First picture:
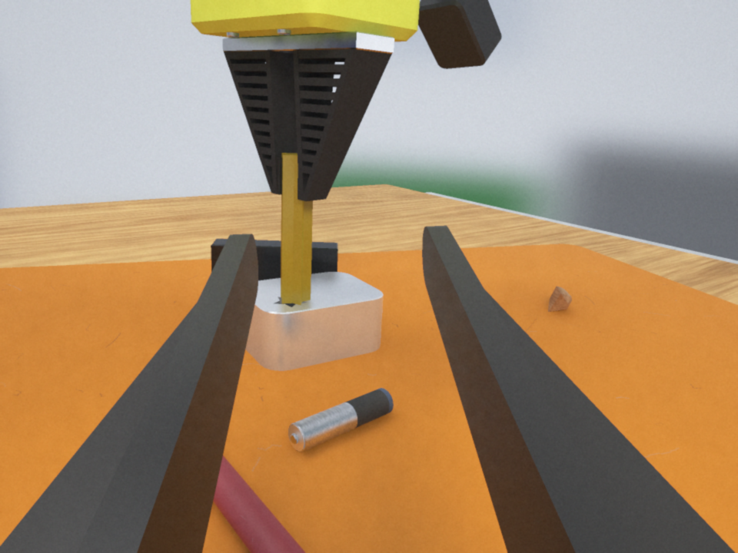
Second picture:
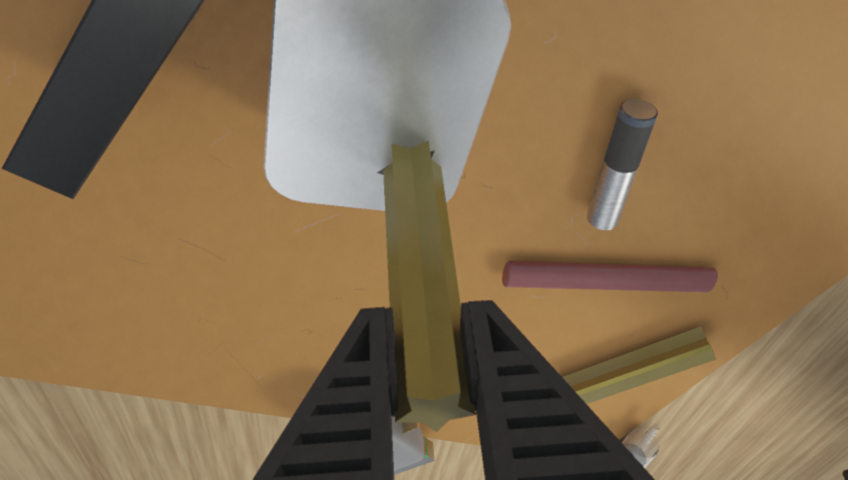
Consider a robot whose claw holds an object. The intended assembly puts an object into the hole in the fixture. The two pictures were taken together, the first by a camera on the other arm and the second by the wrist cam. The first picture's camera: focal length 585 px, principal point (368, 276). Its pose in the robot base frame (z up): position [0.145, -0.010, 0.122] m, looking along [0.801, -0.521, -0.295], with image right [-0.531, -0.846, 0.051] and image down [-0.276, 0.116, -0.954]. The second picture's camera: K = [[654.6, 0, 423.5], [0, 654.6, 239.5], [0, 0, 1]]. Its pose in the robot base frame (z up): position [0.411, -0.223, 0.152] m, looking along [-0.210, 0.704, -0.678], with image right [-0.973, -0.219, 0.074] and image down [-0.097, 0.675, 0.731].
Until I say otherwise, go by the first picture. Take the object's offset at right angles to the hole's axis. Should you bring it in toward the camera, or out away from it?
In toward the camera

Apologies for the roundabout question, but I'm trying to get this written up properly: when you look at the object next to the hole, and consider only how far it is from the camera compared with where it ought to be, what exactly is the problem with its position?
It's too far from the camera

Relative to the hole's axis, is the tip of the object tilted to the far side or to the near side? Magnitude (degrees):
0°

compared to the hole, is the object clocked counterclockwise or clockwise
counterclockwise

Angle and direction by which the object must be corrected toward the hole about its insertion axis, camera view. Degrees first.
15° clockwise

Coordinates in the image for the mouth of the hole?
(289, 301)

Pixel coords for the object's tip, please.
(294, 300)

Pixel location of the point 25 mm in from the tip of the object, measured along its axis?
(295, 248)

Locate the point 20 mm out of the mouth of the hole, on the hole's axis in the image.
(290, 260)

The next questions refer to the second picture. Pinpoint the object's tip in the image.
(411, 161)

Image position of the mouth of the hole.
(409, 168)

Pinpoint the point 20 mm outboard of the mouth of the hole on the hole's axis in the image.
(414, 226)

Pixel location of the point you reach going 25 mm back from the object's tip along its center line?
(418, 235)

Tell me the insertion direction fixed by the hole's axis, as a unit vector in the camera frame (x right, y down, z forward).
[-0.07, -0.73, 0.68]

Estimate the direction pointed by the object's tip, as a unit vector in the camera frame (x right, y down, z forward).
[-0.07, -0.73, 0.68]

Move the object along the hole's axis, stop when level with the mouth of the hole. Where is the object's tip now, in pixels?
(411, 161)

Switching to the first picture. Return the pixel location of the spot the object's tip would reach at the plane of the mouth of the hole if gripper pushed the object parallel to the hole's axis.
(294, 300)
